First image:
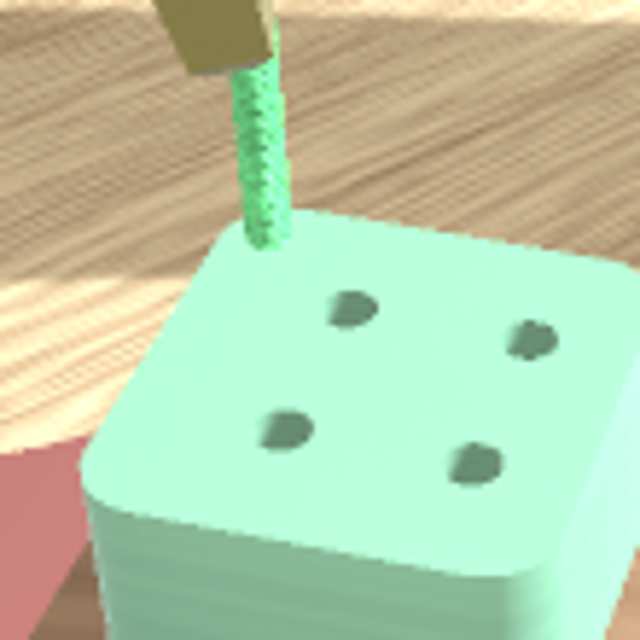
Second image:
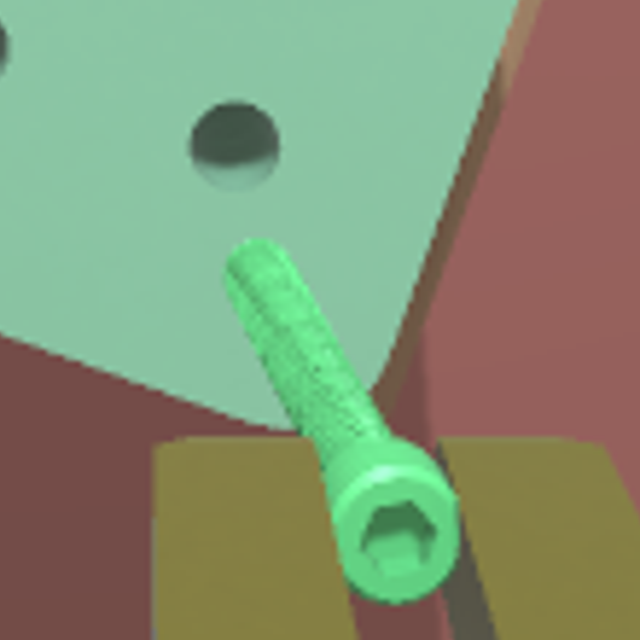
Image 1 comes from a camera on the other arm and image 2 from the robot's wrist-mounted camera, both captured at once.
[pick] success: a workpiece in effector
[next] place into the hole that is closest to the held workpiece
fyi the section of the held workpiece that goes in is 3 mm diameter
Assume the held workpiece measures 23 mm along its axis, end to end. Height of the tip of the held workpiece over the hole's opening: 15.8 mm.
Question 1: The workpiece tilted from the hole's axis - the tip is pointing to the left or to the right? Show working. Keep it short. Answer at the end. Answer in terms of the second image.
Tip at (257, 273)
20 mm back along its center line: (374, 494)
If it were straight, that would be at (320, 505)
The difference has a component of 55.2 px to the right
At about 29.49 px/mm, that's 55.2 / 29.49 = 1.9 mm
Its back end leans asin(1.9 / 20) = 5° that way, so its tip points to the left
Answer: left
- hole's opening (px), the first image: (282, 430)
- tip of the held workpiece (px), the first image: (269, 236)
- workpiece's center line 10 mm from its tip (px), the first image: (258, 115)
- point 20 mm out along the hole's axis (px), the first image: (256, 189)
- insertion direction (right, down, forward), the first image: [-0.04, 0.77, 0.64]
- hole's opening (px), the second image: (235, 146)
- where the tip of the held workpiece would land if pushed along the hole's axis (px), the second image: (221, 138)
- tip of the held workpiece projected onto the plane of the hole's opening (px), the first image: (288, 423)
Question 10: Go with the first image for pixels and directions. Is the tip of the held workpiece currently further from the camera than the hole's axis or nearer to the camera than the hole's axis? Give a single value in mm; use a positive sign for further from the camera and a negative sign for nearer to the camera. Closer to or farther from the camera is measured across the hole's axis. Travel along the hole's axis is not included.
0.6
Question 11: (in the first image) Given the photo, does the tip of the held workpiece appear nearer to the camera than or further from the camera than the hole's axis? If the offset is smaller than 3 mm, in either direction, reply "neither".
neither
